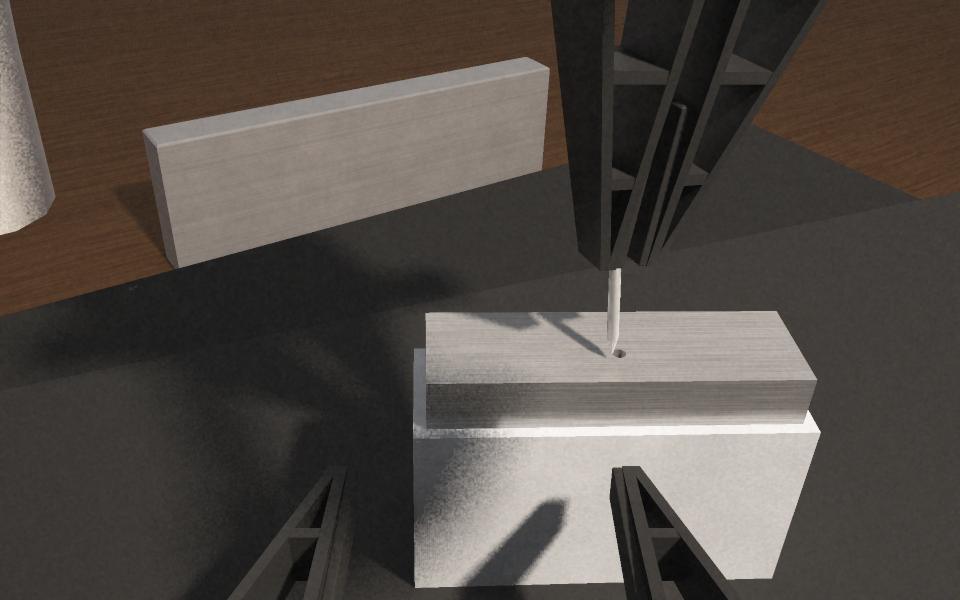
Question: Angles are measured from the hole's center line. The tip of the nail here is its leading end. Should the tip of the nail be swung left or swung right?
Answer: It should be swung left.
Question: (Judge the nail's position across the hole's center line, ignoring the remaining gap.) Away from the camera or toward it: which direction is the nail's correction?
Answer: Away from the camera.
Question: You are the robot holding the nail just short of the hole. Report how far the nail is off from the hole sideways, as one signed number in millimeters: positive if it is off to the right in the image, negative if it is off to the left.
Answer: -1 mm
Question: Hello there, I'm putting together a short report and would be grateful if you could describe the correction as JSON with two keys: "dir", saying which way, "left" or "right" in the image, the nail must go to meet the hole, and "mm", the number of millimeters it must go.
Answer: {"dir": "right", "mm": 1}
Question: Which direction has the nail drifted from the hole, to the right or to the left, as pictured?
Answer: It has drifted to the left.
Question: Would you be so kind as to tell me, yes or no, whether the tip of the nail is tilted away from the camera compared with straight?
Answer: No
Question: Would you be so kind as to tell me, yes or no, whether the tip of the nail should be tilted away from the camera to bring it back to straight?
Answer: Yes
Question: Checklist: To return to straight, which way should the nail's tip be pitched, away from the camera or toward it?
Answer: The tip should be pitched 18° away from the camera.
